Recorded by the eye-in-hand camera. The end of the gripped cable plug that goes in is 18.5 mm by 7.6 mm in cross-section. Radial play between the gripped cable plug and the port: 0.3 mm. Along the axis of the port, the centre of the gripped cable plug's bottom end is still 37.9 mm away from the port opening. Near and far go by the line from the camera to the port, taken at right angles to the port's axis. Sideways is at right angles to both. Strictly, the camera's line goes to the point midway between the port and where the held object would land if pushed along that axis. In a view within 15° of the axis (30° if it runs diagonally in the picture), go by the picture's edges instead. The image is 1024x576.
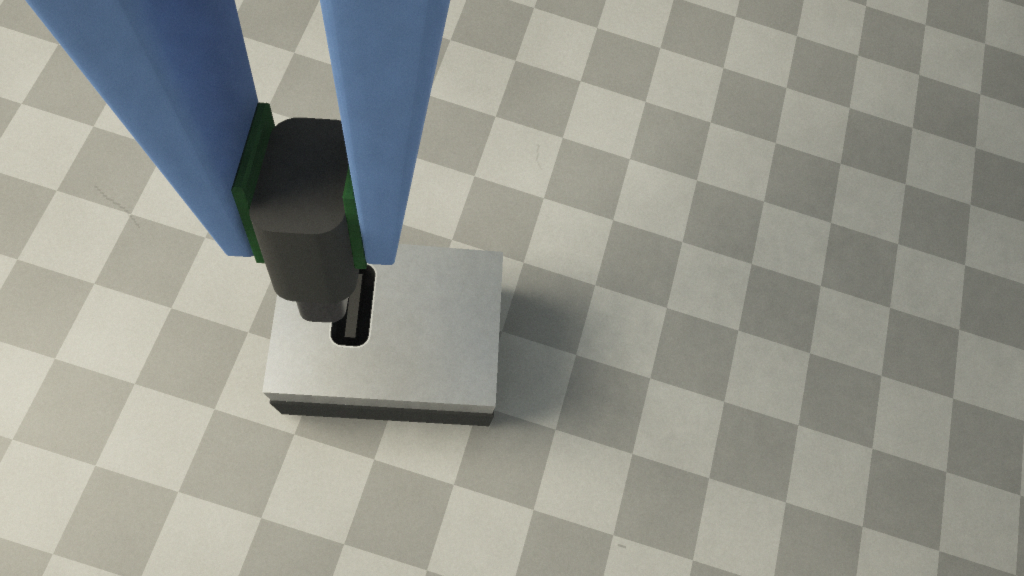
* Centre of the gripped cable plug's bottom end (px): (329, 276)
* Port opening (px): (353, 303)
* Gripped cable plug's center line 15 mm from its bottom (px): (317, 220)
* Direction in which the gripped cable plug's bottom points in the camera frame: [-0.07, 0.56, 0.82]
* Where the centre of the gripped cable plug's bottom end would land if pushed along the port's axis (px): (351, 335)
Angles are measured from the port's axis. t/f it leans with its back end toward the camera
false
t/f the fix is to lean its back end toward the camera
true
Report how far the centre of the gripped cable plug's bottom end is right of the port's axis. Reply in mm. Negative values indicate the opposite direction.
-3
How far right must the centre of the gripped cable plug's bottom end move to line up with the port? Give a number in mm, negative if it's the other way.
3
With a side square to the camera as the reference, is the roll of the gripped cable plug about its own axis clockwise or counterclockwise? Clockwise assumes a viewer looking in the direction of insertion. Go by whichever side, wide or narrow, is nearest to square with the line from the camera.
Clockwise
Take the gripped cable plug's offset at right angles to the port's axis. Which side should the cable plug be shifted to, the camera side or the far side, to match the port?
The far side, 7 mm.
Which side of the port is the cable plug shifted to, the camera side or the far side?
The camera side, 7 mm.
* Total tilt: 15 degrees
